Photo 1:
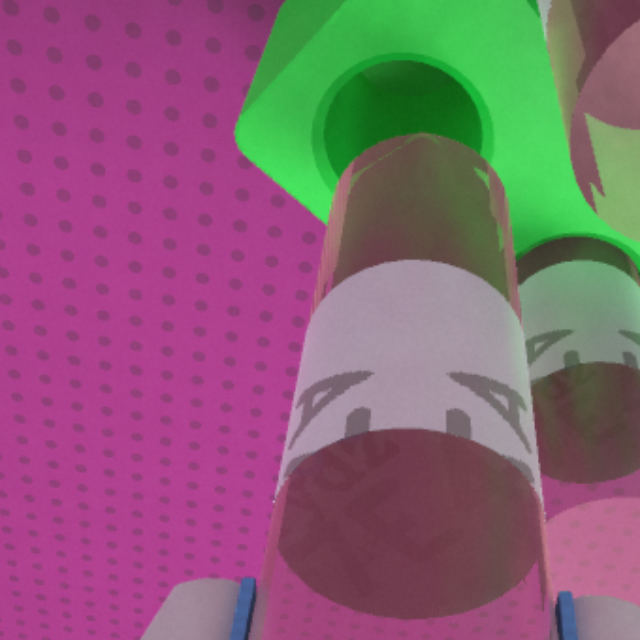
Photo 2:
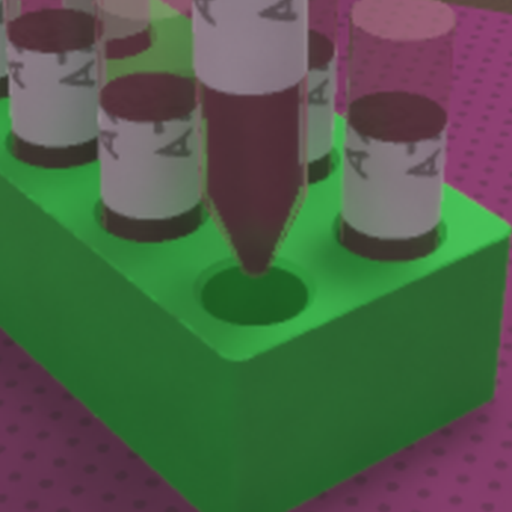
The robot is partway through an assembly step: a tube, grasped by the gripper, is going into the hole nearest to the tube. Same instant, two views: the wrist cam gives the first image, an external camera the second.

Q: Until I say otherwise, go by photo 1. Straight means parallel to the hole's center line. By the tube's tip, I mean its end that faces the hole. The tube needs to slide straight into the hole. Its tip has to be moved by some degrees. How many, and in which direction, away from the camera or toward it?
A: 2 degrees, toward the camera.
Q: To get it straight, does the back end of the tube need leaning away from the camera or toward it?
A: Away from the camera
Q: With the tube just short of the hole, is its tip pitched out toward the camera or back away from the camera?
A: Back away from the camera
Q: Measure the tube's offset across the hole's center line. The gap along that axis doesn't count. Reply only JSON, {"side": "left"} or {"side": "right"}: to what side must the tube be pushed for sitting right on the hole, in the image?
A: {"side": "left"}
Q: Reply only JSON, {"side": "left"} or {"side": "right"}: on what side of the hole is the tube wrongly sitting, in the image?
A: {"side": "right"}
